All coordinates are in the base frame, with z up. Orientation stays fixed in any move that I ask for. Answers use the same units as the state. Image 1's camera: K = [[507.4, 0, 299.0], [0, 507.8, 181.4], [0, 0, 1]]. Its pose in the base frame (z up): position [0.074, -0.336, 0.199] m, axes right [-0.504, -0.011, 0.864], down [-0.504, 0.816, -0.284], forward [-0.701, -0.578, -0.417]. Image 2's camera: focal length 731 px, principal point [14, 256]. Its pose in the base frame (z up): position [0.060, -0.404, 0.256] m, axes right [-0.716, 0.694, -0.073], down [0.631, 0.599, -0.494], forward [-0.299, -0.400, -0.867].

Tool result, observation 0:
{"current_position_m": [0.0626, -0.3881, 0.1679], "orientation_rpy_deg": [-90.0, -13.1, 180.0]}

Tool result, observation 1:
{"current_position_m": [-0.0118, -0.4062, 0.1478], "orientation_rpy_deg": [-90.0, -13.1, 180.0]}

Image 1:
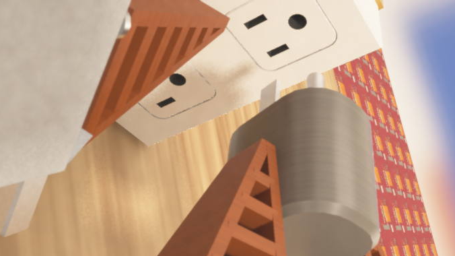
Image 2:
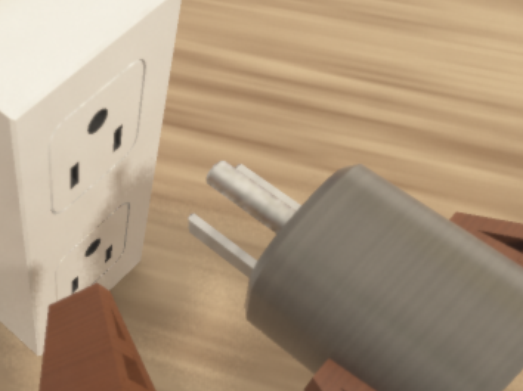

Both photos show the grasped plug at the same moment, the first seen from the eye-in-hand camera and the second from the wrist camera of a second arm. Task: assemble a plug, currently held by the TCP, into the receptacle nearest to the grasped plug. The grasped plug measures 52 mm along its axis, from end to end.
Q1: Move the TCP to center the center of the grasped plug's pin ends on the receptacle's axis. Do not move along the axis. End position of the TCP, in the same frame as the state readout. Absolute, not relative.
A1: [-0.0082, -0.4062, 0.1429]
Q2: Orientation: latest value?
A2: [-90.0, -13.1, 180.0]
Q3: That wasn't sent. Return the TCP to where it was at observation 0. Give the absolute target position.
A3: [0.0626, -0.3881, 0.1679]
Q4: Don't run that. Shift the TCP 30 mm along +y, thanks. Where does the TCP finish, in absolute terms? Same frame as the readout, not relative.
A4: [-0.0118, -0.3762, 0.1478]
